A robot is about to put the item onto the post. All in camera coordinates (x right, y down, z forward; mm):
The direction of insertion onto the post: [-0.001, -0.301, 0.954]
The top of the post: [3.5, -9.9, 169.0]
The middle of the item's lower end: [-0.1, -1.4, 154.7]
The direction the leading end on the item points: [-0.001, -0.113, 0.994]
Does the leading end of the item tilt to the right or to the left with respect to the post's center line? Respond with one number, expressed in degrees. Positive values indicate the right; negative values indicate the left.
0

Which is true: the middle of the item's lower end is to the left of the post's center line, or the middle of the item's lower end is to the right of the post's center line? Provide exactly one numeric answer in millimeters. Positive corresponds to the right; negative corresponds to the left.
-3.6

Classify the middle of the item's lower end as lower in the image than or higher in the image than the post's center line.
Lower

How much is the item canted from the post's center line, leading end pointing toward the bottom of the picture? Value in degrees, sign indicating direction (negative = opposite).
11
